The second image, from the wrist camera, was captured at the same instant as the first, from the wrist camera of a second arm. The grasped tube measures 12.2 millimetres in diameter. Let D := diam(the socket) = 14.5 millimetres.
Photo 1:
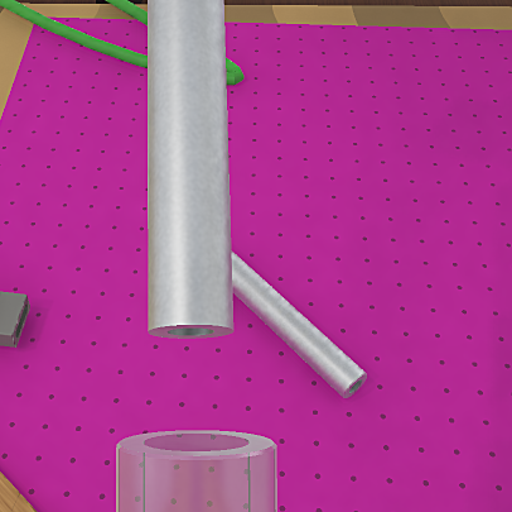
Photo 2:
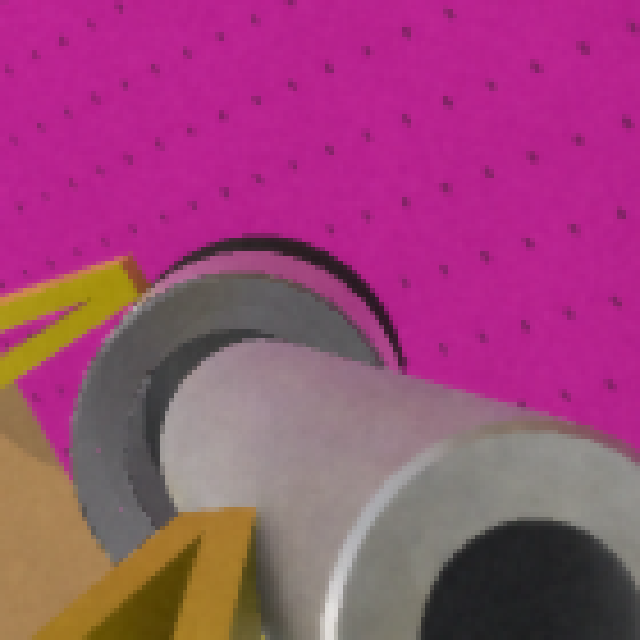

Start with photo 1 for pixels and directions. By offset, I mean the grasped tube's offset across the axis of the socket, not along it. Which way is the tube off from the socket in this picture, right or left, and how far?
Left, 0.7 mm
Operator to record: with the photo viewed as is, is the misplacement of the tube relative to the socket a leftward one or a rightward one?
Leftward
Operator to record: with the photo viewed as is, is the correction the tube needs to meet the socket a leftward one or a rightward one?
Rightward
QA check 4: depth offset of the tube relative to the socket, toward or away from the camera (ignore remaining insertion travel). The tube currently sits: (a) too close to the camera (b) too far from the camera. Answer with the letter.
b
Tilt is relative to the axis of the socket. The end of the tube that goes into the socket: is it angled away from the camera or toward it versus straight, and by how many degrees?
Toward the camera, 10°
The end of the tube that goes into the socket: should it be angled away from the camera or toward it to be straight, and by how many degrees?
Away from the camera, 10°
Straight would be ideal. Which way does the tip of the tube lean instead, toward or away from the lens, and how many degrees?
Toward the lens, 10°
